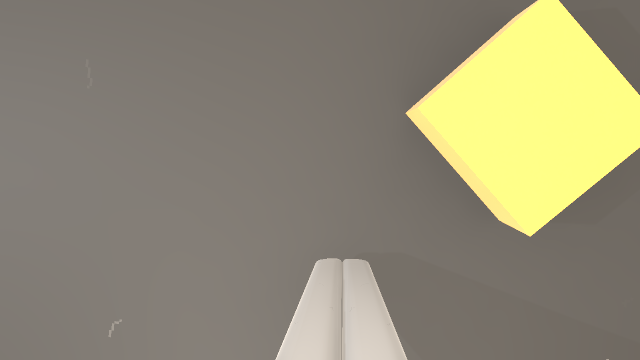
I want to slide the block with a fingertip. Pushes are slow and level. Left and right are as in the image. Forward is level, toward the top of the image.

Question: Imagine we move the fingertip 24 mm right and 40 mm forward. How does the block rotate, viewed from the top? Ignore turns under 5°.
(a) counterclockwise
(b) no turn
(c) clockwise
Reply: c
